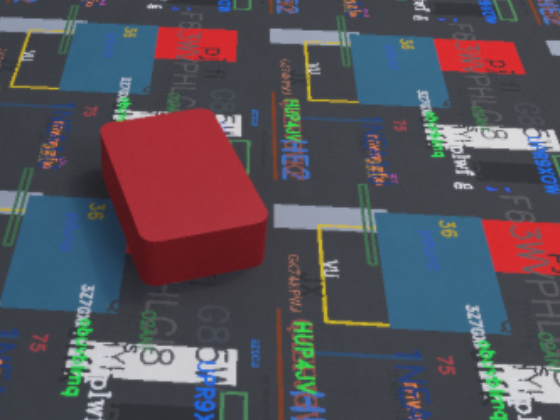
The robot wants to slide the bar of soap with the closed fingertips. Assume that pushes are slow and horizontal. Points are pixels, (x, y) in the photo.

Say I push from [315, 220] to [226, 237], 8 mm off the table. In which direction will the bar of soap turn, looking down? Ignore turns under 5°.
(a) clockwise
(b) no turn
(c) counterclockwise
a

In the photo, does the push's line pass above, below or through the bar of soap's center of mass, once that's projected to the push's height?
Below it

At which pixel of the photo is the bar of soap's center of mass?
[179, 191]
